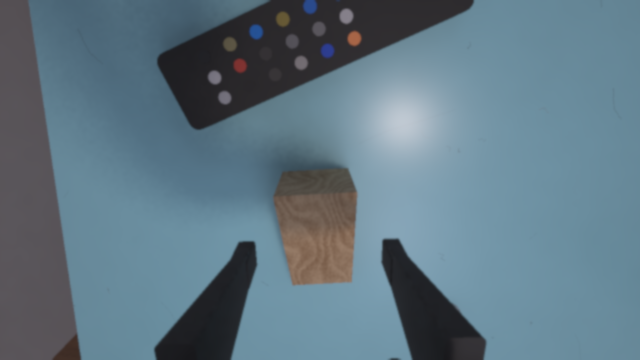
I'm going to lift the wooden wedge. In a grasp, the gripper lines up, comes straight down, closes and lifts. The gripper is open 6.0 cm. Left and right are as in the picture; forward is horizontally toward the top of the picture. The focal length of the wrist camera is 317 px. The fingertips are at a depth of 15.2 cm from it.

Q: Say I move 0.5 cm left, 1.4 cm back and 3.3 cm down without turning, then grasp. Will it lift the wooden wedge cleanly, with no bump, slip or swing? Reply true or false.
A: false

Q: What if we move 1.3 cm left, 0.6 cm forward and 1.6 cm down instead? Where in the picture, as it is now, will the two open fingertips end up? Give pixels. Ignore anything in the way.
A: (236, 228) and (351, 225)

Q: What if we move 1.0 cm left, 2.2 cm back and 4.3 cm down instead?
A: (255, 249) and (350, 247)
